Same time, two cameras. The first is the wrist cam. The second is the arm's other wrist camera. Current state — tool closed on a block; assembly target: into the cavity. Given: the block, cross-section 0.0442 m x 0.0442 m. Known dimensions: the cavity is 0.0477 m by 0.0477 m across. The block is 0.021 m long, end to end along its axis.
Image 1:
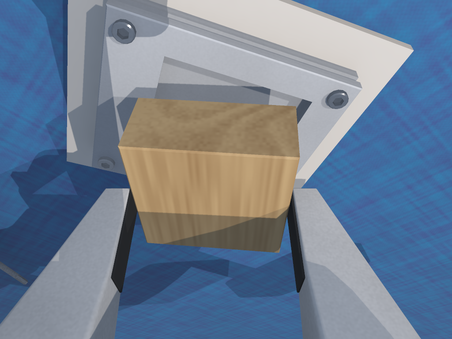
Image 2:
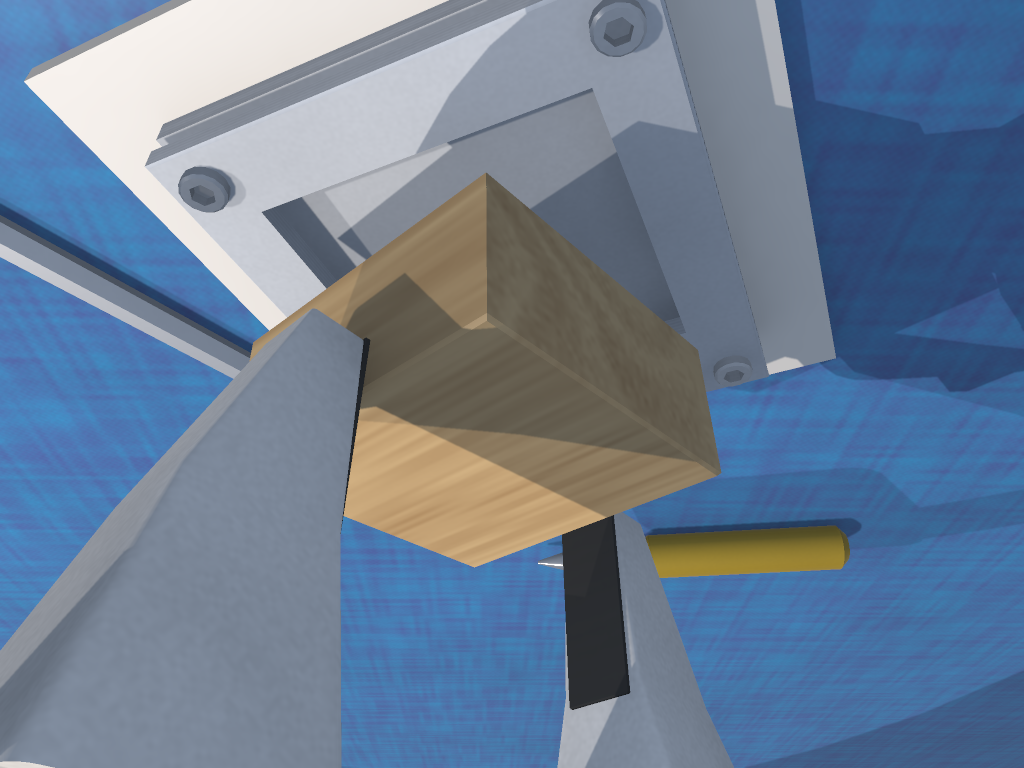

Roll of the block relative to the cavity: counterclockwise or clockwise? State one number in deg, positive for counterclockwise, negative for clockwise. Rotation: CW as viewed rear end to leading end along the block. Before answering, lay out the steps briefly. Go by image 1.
Across its leading end, its midline runs from (151, 152) to (284, 160)
Matched to the cavity, that would run from (152, 136) to (278, 175)
So it's rolled about 19° counterclockwise
Answer: 19
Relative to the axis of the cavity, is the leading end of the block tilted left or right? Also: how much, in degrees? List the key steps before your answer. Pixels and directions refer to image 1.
Leading end at (217, 156)
20 mm back along its center line: (210, 206)
If it were straight, that would be at (214, 207)
The difference has a component of 3.9 px left
At about 3.49 px/mm, that's 3.9 / 3.49 = 1.1 mm
Its rear end leans asin(1.1 / 20) = 3° that way, so its leading end points right
Answer: Right, 3°
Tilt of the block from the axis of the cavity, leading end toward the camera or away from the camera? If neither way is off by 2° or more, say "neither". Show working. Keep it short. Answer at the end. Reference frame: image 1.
If it were straight, the block would be seen about 47° from end-on
It's seen about 46° from end-on
Its rear end leans 47 - 46 = 1° toward the camera, so its leading end points away from the camera
Answer: neither
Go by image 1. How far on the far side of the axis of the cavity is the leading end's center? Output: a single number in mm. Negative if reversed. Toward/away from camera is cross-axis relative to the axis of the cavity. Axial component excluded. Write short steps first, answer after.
Image 1: leading end at (217, 156), cavity at (217, 134)
Image 2: leading end at (479, 343), cavity at (491, 277)
Let g be the gap along the axis, d the offset away from image 1's camera, and s the offset to the right in image 1
s ≈ 0.4 mm
In image 1 it looks 7.3 mm out along the axis: 0.69 g + 0.73 d = 7.3
In image 2 it looks 9.3 mm out along the axis: 0.7 g - 0.46 d - 0.55 s = 9.3
Solving: g = 12.4 mm, d = -1.8 mm
Answer: -1.8
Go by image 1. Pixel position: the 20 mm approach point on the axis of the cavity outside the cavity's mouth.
(214, 178)
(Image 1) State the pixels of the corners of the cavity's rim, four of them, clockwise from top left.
(164, 56), (312, 102), (255, 188), (139, 160)
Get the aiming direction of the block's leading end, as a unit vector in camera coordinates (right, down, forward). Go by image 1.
[0.09, -0.73, 0.68]
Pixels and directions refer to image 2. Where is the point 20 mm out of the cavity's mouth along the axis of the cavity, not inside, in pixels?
(490, 382)
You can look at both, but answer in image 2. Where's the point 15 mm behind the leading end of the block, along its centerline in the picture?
(479, 434)
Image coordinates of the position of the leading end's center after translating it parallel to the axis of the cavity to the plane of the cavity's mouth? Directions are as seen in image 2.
(480, 281)
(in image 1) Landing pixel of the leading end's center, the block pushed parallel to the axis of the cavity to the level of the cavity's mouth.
(219, 130)
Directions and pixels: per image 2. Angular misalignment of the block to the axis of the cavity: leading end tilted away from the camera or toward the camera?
Toward
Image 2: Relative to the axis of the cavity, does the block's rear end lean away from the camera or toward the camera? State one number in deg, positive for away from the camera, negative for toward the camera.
3
